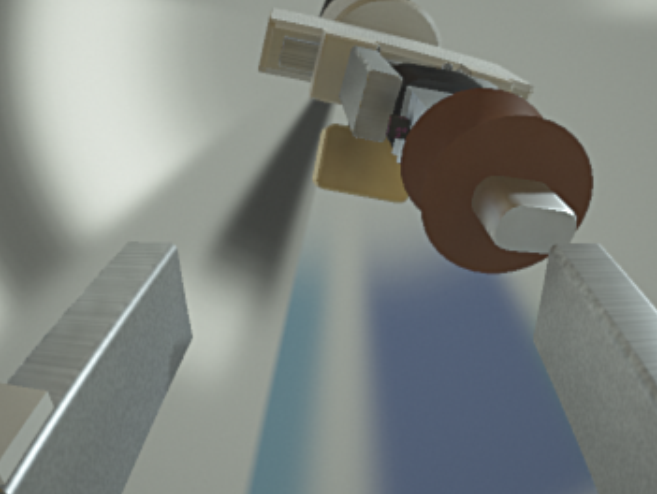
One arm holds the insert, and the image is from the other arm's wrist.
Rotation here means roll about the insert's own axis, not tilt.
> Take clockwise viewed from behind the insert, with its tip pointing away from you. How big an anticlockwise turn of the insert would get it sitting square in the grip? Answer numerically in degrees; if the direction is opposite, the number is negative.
4
